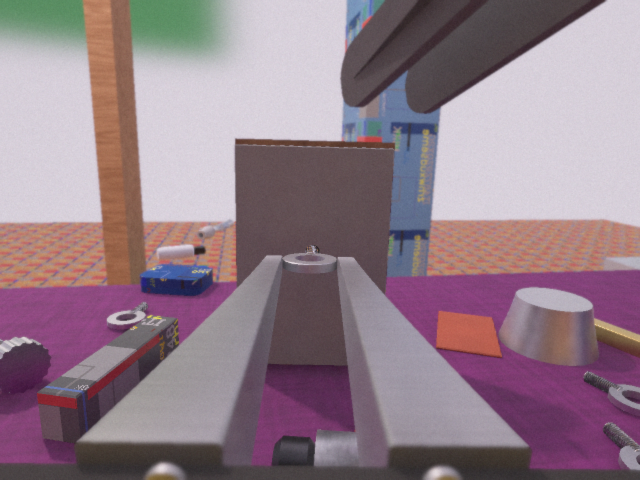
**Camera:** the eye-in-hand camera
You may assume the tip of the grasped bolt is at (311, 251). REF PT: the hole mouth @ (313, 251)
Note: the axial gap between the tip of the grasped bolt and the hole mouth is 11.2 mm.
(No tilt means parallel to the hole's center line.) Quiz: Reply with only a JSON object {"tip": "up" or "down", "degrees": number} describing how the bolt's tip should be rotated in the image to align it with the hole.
{"tip": "up", "degrees": 3}
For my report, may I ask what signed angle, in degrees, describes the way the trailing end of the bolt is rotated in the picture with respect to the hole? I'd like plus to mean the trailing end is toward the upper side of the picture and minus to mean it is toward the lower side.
+3°
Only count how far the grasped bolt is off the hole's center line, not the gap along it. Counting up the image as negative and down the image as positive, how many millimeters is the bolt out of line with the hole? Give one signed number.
-3 mm
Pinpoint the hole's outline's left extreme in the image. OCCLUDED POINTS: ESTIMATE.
(306, 251)
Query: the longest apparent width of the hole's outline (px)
14 px
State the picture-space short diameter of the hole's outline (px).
13 px
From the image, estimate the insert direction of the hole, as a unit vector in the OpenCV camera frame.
[0.00, -0.22, 0.98]
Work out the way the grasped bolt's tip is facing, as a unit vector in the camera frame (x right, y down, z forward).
[0.01, -0.17, 0.99]
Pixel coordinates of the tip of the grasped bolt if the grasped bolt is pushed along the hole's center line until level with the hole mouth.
(312, 245)
